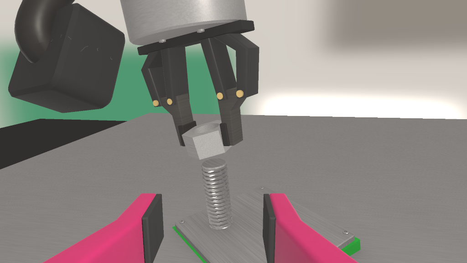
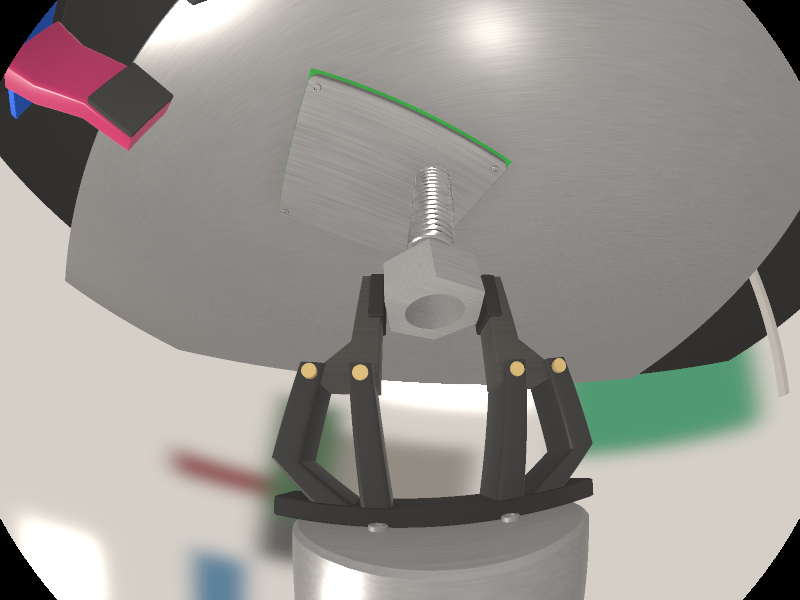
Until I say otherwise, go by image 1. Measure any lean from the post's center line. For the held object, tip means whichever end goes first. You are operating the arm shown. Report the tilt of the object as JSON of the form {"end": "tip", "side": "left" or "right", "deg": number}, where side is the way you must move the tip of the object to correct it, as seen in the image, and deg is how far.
{"end": "tip", "side": "left", "deg": 10}
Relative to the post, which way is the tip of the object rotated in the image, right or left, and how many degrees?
Right, 10 degrees
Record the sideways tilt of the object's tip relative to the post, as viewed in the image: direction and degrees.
Right, 10°
